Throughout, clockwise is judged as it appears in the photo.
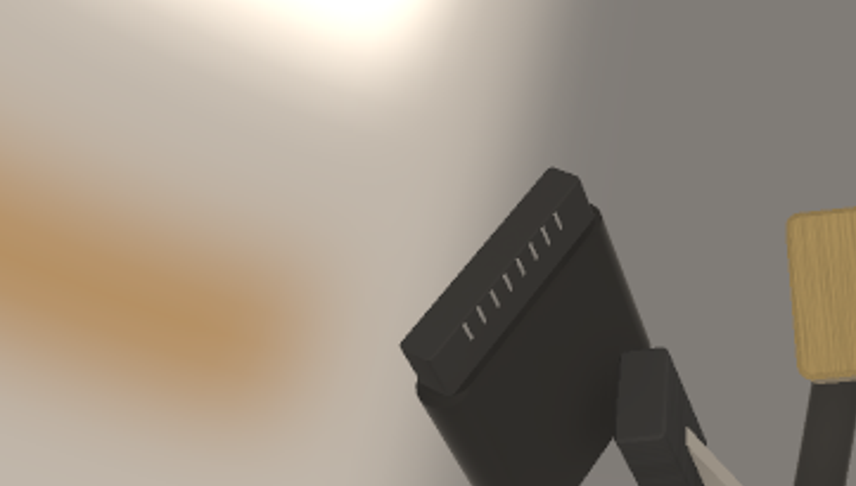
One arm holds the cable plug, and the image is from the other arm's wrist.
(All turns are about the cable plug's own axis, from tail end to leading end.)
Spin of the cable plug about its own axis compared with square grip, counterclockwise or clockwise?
Clockwise
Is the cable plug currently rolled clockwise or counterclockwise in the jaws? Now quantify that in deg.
Clockwise, 30.7 deg
